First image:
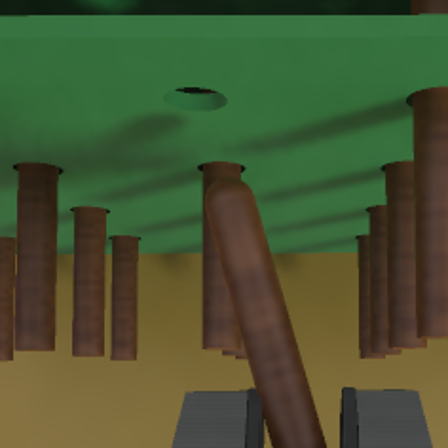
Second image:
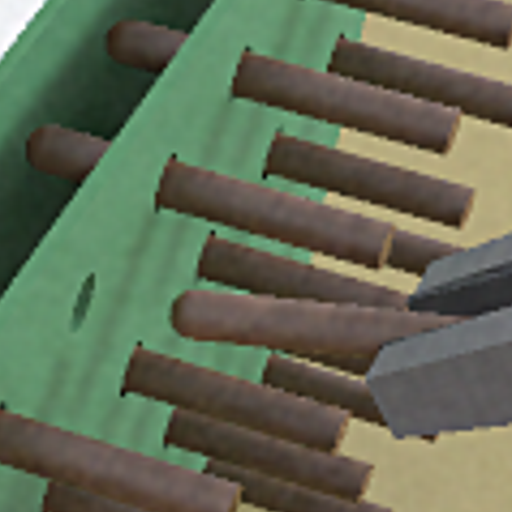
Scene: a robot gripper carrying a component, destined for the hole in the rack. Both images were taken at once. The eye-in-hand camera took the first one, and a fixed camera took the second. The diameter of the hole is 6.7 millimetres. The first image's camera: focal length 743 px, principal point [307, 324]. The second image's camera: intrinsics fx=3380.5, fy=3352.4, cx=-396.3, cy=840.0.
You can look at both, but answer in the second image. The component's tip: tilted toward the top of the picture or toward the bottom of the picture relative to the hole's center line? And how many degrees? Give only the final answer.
Down, 10.9 deg
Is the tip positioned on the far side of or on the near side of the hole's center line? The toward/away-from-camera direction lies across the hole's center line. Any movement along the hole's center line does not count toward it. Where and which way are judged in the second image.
Far side
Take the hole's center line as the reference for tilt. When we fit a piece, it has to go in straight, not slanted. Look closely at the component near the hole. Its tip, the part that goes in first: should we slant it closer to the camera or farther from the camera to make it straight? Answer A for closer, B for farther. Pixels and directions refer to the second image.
B
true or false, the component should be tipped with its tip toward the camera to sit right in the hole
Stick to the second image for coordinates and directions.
false
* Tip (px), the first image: [223, 179]
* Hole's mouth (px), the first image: [195, 99]
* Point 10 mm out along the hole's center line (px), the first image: [195, 193]
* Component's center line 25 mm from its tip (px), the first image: [289, 412]
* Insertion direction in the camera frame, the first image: [-0.01, -1.00, 0.07]
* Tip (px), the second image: [169, 312]
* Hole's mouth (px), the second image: [83, 302]
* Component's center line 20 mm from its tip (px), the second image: [363, 332]
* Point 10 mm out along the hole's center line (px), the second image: [173, 330]
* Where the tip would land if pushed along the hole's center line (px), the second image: [92, 288]
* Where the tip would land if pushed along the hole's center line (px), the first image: [223, 99]
